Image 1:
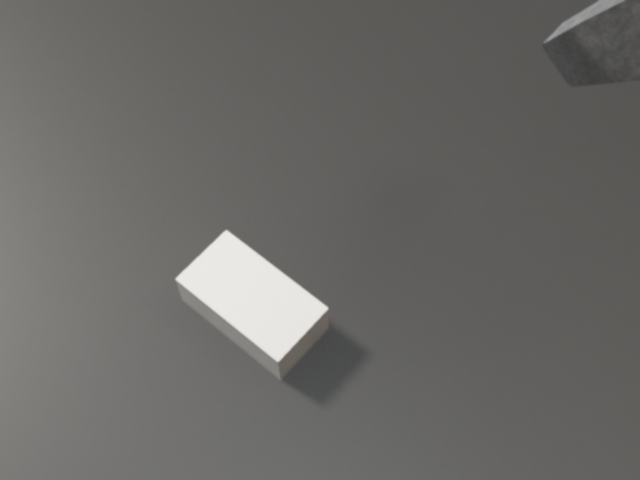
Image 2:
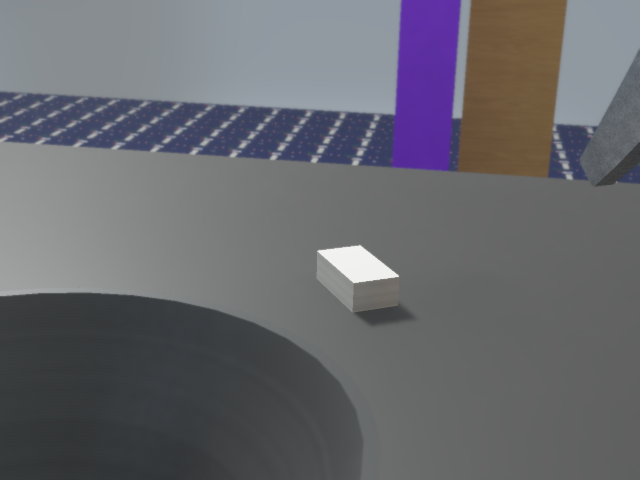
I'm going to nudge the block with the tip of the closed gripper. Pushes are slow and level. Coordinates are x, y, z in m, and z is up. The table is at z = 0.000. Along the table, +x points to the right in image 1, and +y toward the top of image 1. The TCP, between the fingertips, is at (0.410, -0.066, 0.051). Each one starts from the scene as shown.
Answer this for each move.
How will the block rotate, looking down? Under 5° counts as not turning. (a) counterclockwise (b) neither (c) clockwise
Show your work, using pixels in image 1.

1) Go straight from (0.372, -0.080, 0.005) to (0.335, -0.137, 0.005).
Center of mass: (252, 303)
Path: (406, 199) to (274, 381)
Looking along the push, its line passes 0.018 m left of the center of mass.
Pushing on the left turns it clockwise.
Answer: c

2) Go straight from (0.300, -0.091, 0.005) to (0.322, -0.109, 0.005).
Center of mass: (252, 303)
Path: (160, 232) to (231, 289)
The line of the push goes through the center of mass.
That leaves almost no lever to turn it.
Answer: b

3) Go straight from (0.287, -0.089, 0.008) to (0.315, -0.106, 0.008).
Center of mass: (252, 303)
Path: (113, 222) to (204, 274)
The line of the push goes through the center of mass.
That leaves almost no lever to turn it.
Answer: b
